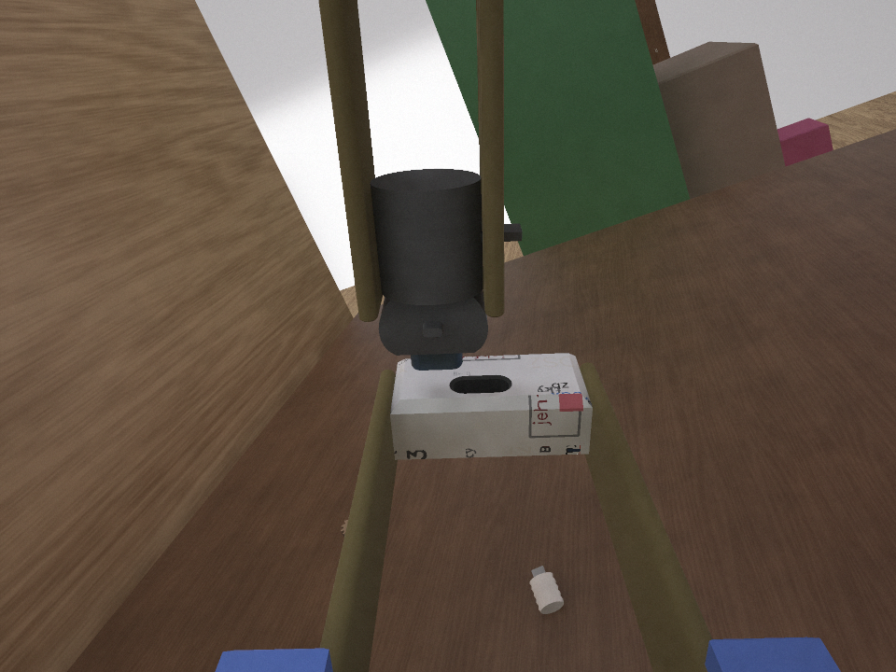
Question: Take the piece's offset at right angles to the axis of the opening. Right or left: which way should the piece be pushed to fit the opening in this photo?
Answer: It should be pushed to the right.
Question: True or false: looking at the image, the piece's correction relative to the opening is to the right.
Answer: True
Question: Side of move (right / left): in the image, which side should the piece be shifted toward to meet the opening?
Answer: Right
